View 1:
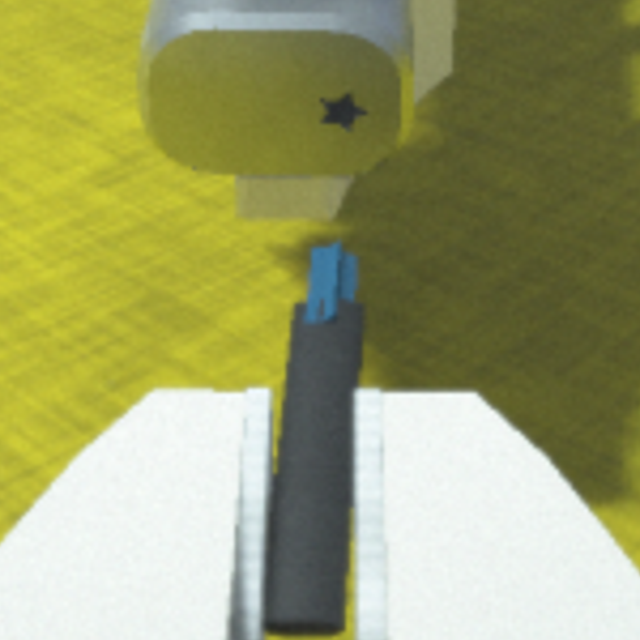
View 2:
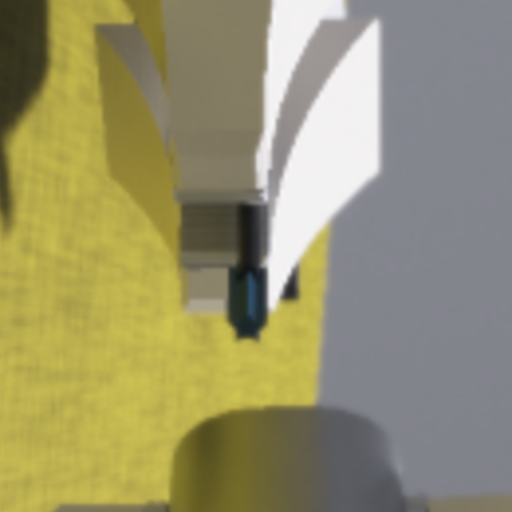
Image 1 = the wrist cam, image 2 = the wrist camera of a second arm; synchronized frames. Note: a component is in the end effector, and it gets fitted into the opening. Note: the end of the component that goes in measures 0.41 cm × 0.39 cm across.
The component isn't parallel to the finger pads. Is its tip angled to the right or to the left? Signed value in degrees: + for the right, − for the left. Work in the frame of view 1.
+3

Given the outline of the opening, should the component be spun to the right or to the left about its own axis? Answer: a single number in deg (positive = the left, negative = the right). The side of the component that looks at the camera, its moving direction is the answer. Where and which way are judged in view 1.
-3

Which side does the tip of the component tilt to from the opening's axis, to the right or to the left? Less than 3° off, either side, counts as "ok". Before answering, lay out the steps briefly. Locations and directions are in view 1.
Tip at [333, 256]
30 mm back along its center line: [311, 511]
If it were straight, that would be at [322, 511]
The difference has a component of 10.9 px to the left
At about 13.27 px/mm, that's 10.9 / 13.27 = 0.8 mm
Its back end leans asin(0.8 / 30) = 2° that way, so its tip points to the right
Answer: ok

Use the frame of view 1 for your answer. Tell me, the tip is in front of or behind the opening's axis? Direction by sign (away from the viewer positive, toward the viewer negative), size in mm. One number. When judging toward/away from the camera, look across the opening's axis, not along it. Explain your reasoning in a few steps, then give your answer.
View 1: tip at [333, 256], opening at [342, 112]
View 2: tip at [247, 329], opening at [277, 453]
Let g be the gap along the axis, d the offset away from view 1's camera, and s the offset to the right in view 1
s ≈ -0.3 mm
In view 1 it looks 13.2 mm out along the axis: 0.6 g + 0.8 d = 13.2
In view 2 it looks -2.9 mm across the axis (right is positive): -1.0 d - 0.05 s = -2.9
Solving: g = 18.1 mm, d = 2.9 mm
Answer: +2.9
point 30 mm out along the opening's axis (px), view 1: [334, 325]
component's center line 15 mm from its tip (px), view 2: [249, 242]
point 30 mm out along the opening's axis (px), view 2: [276, 253]
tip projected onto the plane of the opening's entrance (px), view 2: [244, 456]
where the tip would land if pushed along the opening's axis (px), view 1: [337, 135]
